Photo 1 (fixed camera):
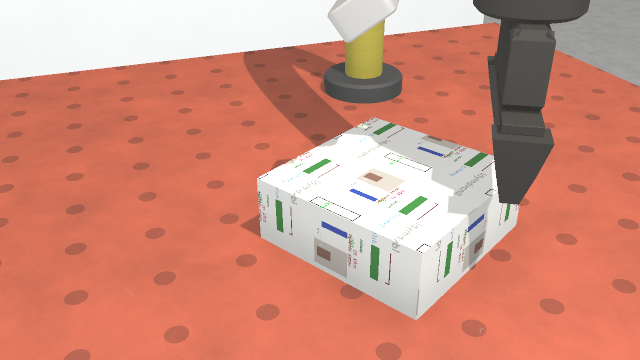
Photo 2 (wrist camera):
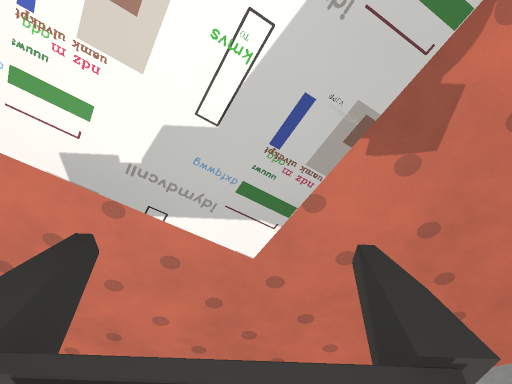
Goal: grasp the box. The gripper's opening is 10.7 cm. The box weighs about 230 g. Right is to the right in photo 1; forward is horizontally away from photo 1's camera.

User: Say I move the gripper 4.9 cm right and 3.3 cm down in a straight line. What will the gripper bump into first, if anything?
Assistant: Nothing
